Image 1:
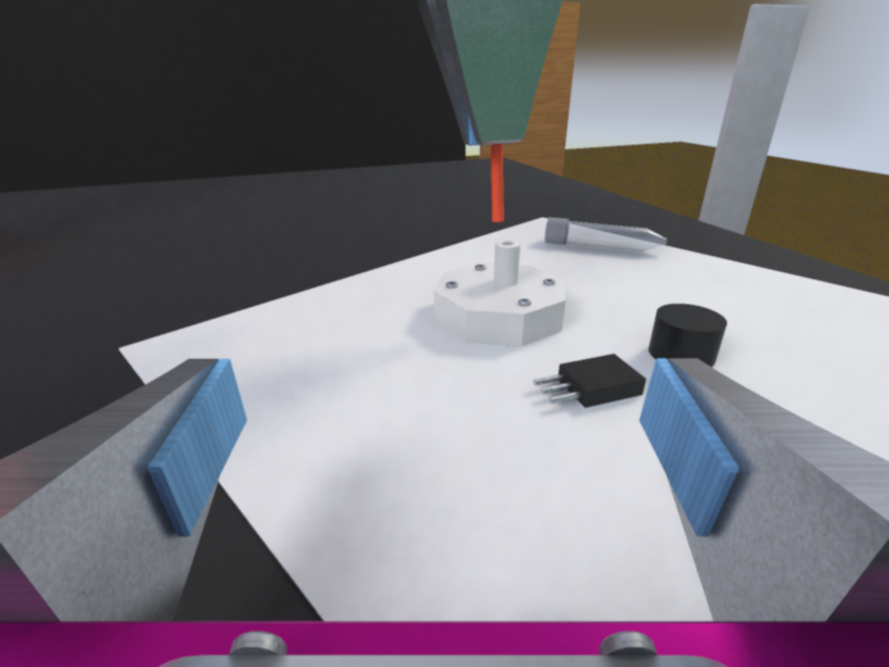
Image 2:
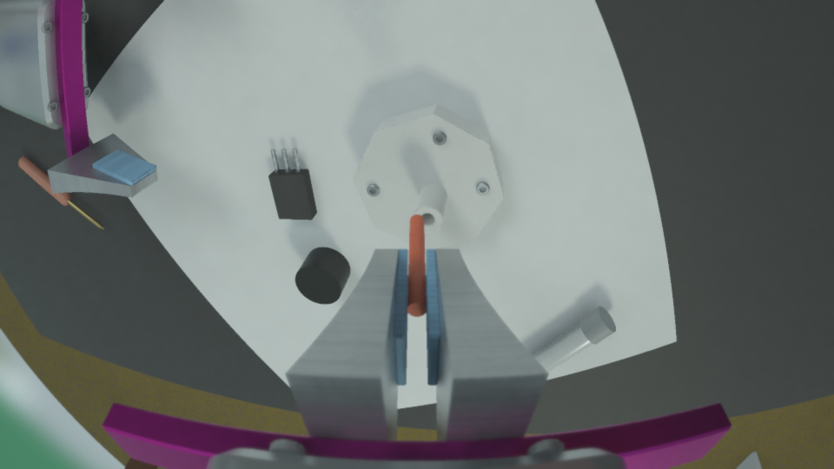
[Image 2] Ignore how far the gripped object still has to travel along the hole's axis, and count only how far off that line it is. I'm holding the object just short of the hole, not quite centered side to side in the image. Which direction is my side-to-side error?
Leftward.

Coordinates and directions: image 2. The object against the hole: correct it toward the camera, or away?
away

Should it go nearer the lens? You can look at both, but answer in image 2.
No

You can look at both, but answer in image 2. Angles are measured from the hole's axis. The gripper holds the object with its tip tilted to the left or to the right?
The tip is tilted to the left.

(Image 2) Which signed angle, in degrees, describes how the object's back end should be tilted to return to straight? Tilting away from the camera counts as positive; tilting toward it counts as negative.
+3°
